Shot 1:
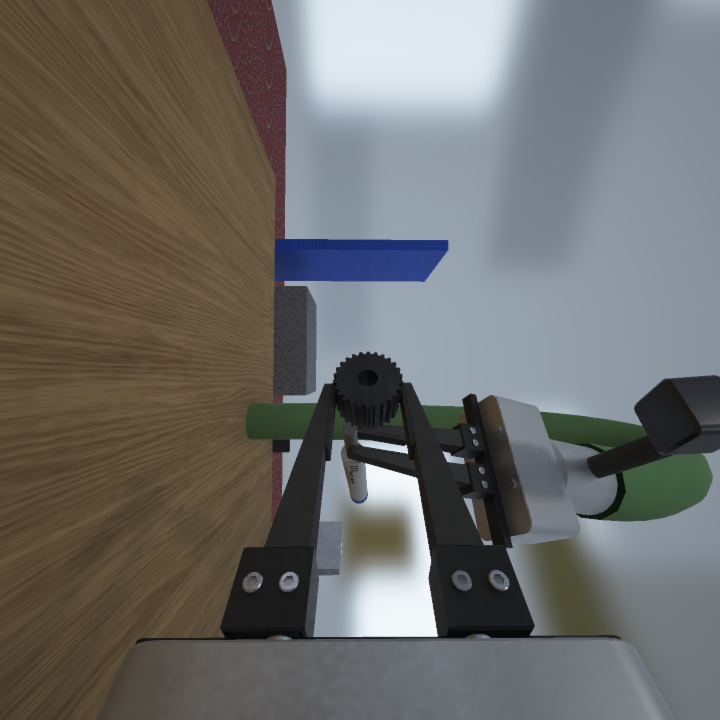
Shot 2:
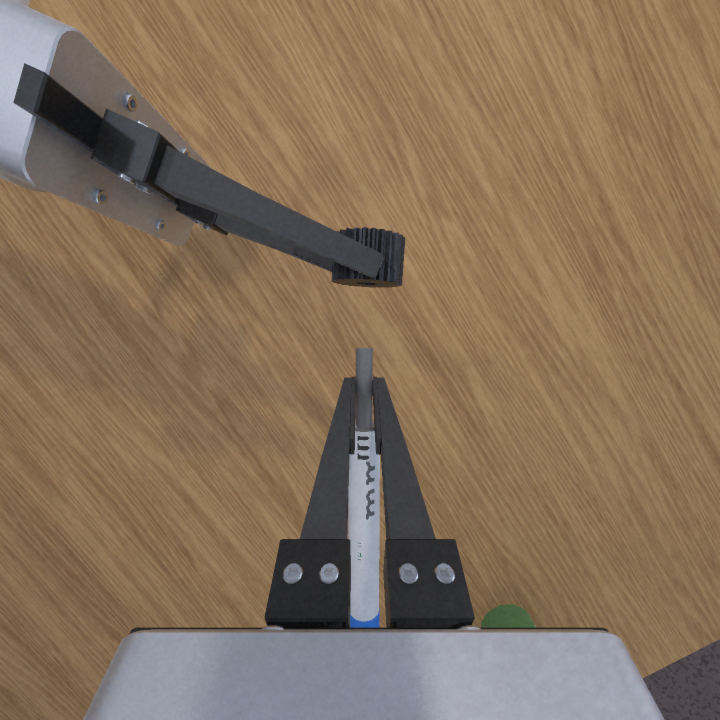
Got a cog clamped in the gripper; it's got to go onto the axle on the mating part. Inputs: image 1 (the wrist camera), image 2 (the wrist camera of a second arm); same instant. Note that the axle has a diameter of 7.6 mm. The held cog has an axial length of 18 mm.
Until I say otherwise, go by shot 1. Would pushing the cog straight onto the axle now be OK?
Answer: Not yet. Swing the cog's back end 3.2° closer to the camera, pivoting on its leading end. Move the cog 10.0 mm left. Then slide it straight on.
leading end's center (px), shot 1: (367, 401)
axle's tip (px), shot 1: (349, 428)
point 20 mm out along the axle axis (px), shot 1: (346, 410)
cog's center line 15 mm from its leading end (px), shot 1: (367, 381)
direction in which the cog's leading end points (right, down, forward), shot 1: [0.02, 0.63, 0.78]
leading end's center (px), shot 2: (366, 283)
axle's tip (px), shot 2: (364, 347)
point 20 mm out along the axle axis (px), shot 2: (364, 301)
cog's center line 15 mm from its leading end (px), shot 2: (368, 244)
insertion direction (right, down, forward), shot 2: [0.00, 1.00, 0.10]
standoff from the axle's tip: 26.3 mm
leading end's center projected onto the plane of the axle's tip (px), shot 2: (366, 349)
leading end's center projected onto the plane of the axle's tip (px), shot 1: (368, 426)
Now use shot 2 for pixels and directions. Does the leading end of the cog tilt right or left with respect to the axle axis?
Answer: left
